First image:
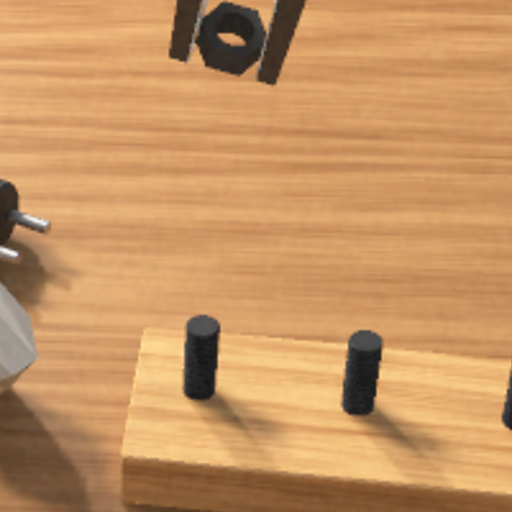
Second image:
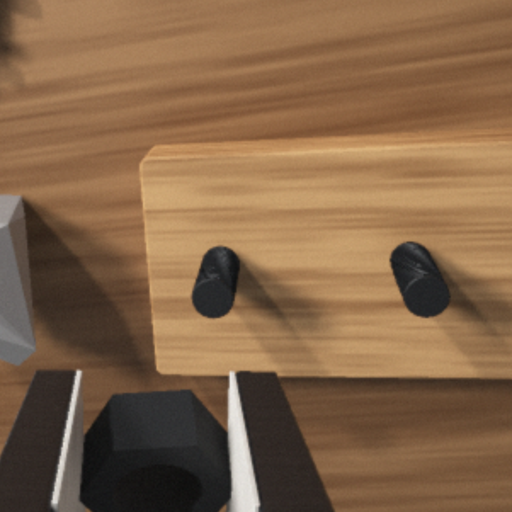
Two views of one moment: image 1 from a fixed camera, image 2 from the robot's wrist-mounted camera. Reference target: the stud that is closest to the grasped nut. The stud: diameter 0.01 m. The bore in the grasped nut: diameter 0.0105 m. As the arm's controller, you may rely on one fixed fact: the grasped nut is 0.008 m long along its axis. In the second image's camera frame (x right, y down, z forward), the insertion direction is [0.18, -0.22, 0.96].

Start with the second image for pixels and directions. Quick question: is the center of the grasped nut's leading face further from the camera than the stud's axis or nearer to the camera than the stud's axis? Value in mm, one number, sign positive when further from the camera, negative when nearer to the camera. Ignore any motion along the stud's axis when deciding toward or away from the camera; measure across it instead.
-14

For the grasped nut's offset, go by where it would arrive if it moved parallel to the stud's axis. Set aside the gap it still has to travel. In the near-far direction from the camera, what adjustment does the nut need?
Move it farther from the camera.

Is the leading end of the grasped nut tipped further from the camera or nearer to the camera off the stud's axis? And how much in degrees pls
15° nearer

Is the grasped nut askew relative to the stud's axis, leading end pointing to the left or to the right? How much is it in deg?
16° left
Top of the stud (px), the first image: [203, 325]
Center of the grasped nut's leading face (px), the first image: [228, 48]
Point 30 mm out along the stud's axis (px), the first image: [208, 239]
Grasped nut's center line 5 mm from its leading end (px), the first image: [232, 37]
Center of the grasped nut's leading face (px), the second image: [153, 435]
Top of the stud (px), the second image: [212, 299]
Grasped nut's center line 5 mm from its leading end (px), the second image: [156, 469]
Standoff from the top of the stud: 82 mm
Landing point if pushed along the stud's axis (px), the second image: [212, 237]
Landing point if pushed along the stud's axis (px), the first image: [211, 293]

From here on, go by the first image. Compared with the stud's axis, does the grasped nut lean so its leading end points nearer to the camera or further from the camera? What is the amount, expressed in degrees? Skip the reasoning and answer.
20° further

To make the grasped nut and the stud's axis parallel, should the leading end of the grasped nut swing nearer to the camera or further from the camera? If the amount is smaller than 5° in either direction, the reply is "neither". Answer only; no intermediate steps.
Nearer
